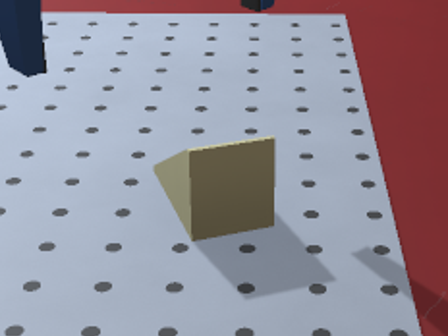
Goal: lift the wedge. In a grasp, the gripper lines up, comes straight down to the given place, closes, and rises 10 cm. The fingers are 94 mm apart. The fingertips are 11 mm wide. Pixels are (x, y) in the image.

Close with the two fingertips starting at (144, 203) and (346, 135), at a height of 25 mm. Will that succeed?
Yes
